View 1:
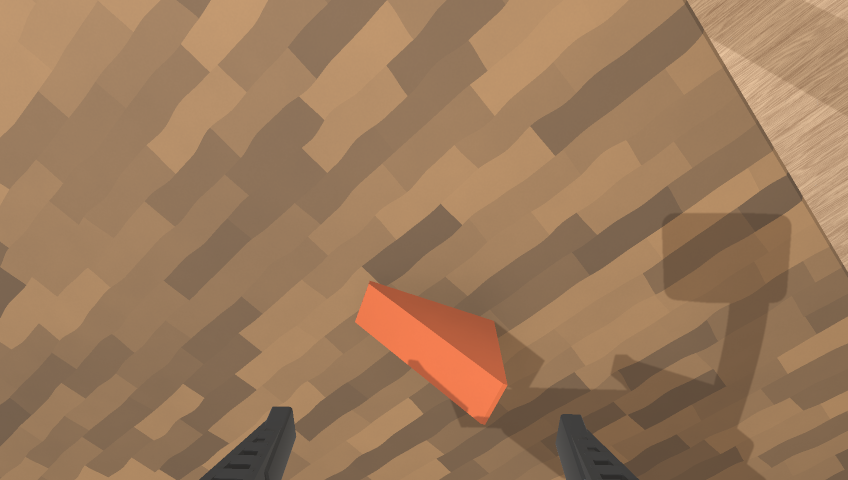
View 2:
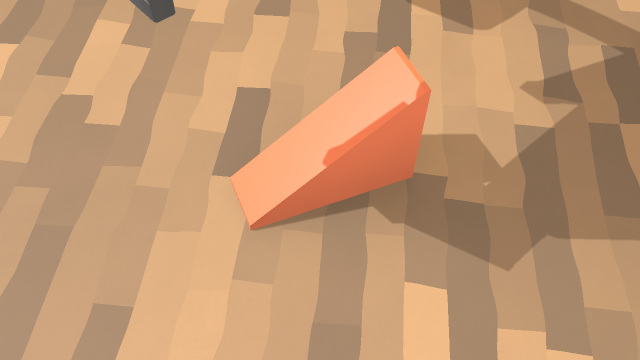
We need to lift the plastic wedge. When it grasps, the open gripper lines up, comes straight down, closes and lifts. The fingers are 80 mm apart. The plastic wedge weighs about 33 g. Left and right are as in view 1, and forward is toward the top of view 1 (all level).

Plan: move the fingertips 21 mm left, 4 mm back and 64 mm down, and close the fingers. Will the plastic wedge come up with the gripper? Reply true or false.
false

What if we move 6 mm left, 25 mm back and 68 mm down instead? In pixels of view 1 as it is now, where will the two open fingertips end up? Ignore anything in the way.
[329, 348] and [502, 352]

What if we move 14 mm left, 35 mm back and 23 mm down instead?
[286, 443] and [495, 449]

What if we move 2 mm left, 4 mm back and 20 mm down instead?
[306, 387] and [535, 393]

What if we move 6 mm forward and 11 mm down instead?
[302, 380] and [550, 386]

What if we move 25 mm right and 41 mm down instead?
[389, 340] and [596, 345]
